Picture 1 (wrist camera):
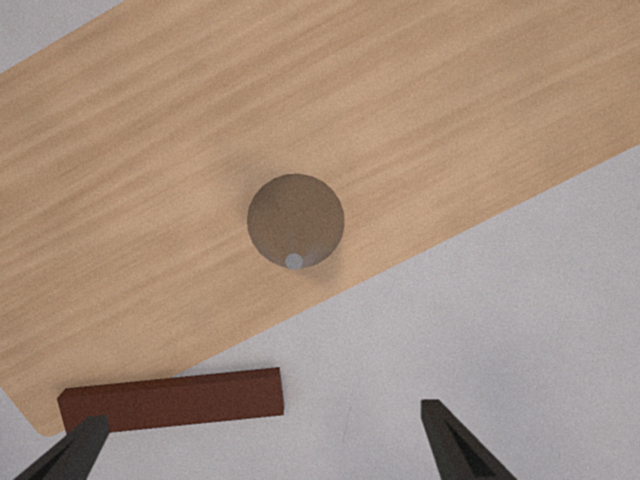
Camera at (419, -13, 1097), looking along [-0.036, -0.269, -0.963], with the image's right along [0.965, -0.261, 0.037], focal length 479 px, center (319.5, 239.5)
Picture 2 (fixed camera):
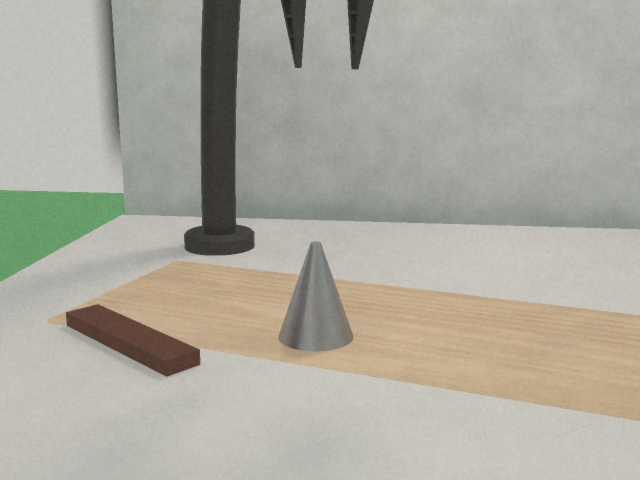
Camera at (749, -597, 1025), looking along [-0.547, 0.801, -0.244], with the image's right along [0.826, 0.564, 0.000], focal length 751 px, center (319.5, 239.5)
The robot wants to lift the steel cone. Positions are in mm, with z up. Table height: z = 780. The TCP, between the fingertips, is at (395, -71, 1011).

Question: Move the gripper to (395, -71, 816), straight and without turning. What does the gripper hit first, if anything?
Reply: Nothing

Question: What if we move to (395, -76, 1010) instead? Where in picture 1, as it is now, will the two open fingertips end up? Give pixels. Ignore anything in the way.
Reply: (118, 443) and (425, 427)

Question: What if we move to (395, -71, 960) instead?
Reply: (173, 320) and (381, 311)
